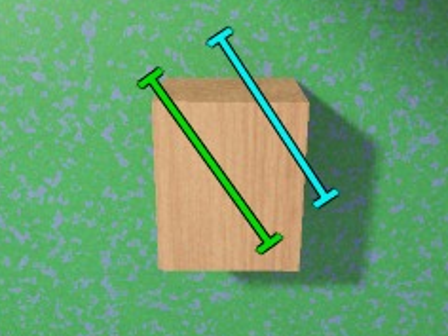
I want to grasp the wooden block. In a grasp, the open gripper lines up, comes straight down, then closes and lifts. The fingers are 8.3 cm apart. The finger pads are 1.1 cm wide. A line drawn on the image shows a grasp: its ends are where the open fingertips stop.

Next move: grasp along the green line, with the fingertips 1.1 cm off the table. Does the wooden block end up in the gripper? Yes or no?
Yes
